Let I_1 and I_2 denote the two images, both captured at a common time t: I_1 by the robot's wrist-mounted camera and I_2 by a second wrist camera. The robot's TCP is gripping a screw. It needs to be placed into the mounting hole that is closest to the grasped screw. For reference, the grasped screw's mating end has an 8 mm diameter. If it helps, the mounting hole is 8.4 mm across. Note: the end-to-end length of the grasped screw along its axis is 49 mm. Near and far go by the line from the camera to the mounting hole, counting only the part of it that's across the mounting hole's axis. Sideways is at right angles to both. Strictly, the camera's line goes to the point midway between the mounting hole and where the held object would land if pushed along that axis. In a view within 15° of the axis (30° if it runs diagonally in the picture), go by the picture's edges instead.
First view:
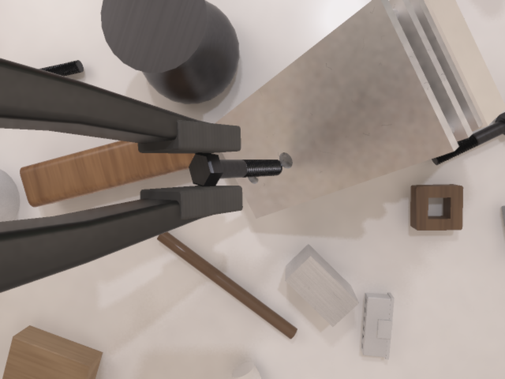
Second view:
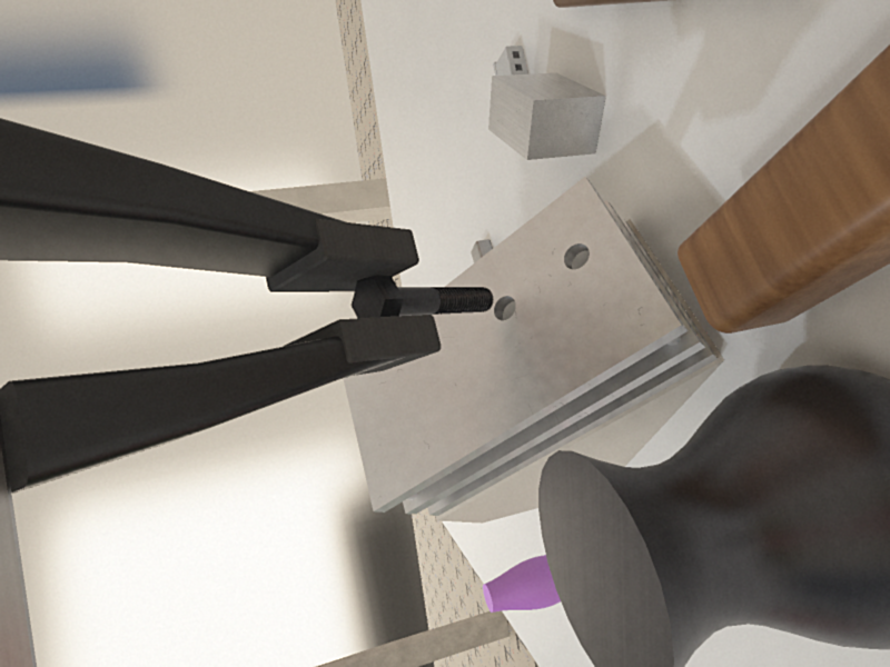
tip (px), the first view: (276, 167)
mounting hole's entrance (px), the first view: (285, 160)
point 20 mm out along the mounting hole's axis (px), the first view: (258, 174)
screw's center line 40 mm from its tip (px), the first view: (215, 169)
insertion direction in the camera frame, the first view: [0.67, -0.38, 0.64]
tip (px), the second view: (484, 299)
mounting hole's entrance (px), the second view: (504, 308)
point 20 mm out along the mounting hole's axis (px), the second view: (468, 287)
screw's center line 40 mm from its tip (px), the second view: (392, 301)
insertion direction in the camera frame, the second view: [0.62, 0.28, 0.74]
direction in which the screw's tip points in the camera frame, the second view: [0.64, -0.06, 0.76]
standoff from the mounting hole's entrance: 9.4 mm
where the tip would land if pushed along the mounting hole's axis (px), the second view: (500, 308)
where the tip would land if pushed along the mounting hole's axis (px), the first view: (288, 161)

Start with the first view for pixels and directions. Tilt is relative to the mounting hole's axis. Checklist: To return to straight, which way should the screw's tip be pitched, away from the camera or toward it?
The tip should be pitched 12° toward the camera.

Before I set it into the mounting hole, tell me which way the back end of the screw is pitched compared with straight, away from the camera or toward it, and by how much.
Toward the camera by 12°

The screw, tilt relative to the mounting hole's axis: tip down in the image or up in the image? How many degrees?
down, 16°

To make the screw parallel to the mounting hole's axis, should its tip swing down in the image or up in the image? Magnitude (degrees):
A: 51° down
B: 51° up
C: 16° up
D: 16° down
C

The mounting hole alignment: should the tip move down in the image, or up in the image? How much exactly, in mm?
up, 0.8 mm

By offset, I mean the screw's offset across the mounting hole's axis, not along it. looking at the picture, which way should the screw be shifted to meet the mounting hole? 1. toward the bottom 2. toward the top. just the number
2

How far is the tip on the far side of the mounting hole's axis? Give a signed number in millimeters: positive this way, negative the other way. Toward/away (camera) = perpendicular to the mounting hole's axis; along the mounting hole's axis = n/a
-1.4

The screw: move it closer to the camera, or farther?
Farther
